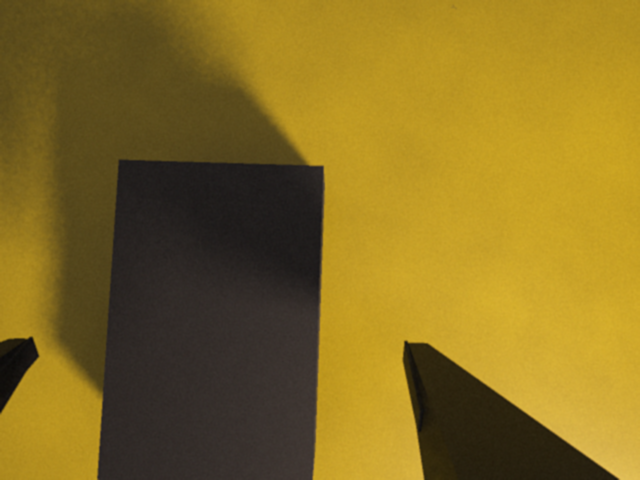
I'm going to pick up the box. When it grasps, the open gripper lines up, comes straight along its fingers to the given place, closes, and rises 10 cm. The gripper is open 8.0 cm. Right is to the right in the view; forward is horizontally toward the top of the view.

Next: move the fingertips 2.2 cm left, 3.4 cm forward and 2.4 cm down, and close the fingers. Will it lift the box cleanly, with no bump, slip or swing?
No.

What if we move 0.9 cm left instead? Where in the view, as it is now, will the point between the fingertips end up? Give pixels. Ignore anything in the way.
(175, 348)

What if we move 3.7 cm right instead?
(389, 349)

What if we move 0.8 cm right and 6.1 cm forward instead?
(258, 73)
